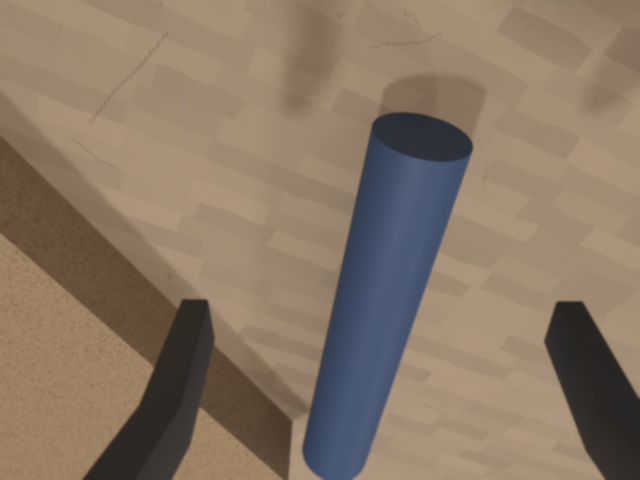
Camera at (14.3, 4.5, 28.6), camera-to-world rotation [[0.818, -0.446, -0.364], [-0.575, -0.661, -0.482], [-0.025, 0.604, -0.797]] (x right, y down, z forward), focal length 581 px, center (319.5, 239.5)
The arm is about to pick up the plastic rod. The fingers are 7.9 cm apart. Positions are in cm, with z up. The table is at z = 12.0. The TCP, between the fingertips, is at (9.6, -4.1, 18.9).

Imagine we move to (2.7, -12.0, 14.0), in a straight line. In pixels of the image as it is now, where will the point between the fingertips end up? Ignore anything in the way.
(328, 416)

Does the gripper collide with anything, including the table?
Yes.
